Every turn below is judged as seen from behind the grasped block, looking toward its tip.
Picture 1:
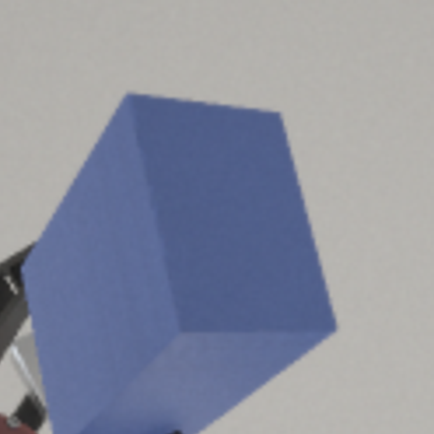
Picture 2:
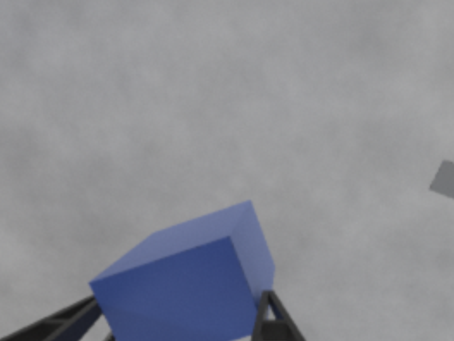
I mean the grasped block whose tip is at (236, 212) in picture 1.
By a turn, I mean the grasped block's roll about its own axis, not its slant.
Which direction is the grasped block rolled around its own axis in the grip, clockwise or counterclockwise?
counterclockwise
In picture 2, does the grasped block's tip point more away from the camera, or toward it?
away
